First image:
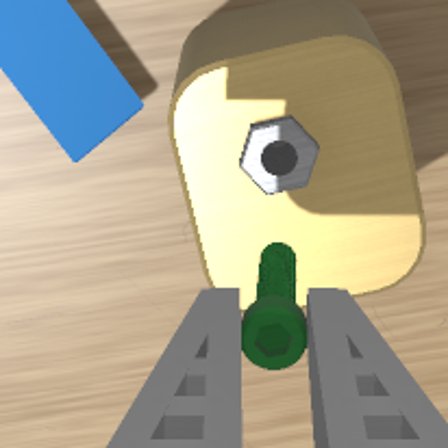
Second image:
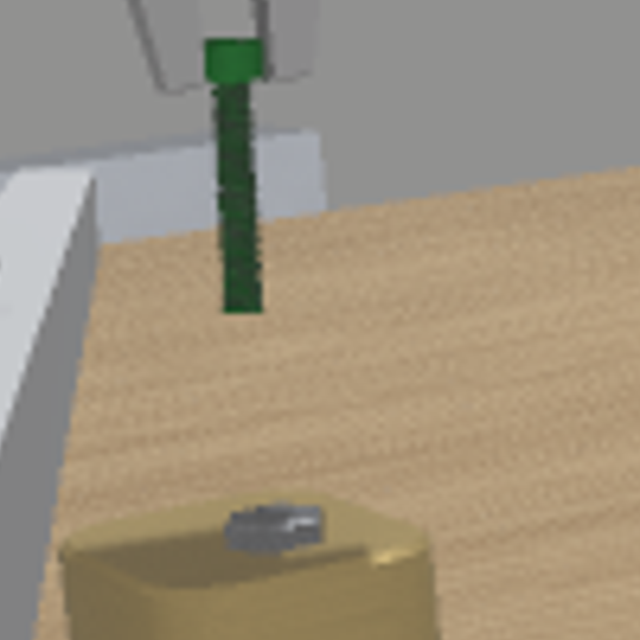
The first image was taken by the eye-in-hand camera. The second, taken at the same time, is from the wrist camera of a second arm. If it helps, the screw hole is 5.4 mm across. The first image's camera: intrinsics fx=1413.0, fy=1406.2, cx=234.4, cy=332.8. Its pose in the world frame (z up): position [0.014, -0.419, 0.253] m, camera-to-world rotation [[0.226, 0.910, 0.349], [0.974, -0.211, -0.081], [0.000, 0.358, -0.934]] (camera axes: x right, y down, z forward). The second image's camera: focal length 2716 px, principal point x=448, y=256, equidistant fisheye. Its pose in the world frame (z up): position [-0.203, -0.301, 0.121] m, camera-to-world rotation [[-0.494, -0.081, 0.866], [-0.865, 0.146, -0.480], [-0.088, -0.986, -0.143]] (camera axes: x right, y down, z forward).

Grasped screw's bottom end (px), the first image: x=278, y=258
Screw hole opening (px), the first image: x=279, y=158
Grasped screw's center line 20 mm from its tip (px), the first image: x=275, y=308
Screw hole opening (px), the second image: x=273, y=514
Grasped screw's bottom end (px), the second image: x=243, y=311
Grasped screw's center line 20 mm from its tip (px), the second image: x=234, y=134
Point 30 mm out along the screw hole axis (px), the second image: x=246, y=247
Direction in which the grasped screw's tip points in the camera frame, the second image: [0.04, 0.99, 0.14]
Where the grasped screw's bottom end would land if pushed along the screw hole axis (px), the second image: x=262, y=499
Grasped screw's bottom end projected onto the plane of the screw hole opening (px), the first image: x=273, y=213
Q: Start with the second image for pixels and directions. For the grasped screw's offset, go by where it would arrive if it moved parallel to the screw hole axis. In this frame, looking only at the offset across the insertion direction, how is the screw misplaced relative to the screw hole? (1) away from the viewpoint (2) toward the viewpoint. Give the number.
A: 1
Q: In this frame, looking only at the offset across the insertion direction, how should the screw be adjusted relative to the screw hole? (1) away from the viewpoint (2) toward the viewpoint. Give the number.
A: 2
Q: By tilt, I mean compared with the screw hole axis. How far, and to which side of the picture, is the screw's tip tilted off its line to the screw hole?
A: 3° to the left
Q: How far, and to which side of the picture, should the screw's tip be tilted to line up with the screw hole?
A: 3° to the right
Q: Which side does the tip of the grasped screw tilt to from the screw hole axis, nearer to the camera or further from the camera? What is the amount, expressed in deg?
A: 0°
